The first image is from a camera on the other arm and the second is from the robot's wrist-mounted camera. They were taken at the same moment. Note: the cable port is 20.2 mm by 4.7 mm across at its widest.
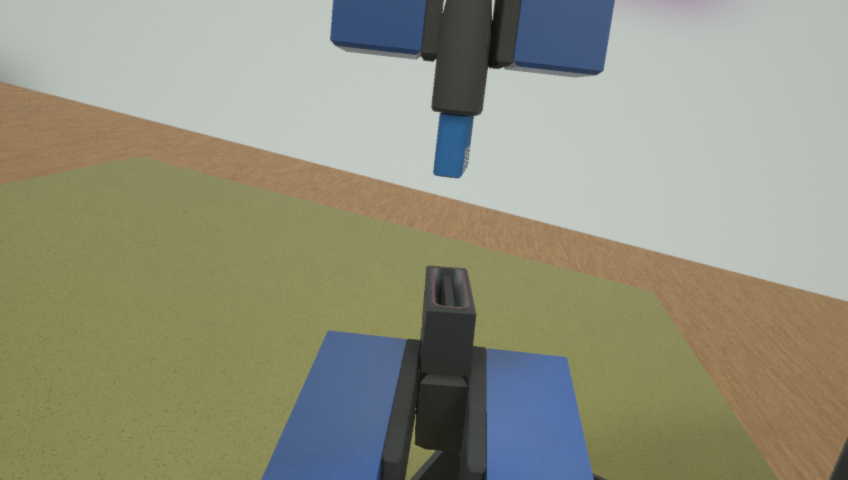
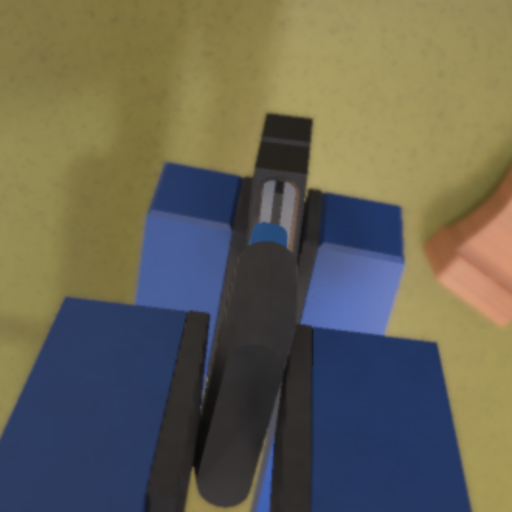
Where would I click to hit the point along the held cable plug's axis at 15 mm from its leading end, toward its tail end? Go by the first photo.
[462, 74]
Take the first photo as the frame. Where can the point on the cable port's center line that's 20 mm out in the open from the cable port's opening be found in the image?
[460, 163]
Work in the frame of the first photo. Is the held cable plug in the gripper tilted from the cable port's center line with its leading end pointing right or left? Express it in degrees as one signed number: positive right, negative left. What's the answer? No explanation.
-1
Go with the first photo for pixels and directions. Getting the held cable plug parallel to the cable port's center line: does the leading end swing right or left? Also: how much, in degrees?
1° right
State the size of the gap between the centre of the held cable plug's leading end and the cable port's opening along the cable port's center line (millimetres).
18.3
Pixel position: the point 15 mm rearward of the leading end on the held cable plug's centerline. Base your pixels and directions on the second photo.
[246, 360]
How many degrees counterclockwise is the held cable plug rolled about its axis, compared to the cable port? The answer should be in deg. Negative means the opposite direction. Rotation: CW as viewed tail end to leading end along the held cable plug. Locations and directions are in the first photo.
-7
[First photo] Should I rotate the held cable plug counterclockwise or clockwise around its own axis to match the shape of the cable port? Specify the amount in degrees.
7° counterclockwise
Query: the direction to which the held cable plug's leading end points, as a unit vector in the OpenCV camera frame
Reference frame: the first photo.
[-0.11, 0.97, 0.21]
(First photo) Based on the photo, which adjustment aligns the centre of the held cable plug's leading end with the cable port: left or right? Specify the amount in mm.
1.3 mm right
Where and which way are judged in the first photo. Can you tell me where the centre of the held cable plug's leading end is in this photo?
[451, 170]
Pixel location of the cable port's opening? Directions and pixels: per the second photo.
[271, 247]
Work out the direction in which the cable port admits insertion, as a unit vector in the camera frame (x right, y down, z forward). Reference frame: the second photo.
[0.11, -0.39, 0.91]
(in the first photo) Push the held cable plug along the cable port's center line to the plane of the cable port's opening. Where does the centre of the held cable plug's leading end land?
[441, 280]
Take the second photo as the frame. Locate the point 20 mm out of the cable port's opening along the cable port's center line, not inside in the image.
[260, 323]
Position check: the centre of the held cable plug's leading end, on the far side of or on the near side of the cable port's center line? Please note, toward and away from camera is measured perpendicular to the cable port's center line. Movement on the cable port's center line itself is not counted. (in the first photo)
Far side
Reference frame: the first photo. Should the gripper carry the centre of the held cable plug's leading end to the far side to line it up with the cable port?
No
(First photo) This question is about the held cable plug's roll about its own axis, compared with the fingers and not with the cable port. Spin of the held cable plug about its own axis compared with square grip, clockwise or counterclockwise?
Clockwise
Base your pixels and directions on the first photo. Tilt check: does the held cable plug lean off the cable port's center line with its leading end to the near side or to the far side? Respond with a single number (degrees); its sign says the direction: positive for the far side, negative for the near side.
-2
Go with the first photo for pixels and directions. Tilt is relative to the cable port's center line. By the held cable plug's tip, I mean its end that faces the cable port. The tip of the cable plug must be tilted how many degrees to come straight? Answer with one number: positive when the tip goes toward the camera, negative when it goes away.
-2°
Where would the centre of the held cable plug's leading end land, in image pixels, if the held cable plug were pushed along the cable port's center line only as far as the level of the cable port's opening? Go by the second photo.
[265, 228]
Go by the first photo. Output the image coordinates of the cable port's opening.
[449, 285]
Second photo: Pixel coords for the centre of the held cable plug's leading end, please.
[254, 294]
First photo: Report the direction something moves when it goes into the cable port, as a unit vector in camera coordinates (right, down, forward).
[-0.08, 0.97, 0.24]
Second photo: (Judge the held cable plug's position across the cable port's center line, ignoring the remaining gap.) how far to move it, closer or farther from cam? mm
farther, 2.8 mm
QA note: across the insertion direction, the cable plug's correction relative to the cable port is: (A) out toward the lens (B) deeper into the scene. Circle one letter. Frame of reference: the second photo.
B
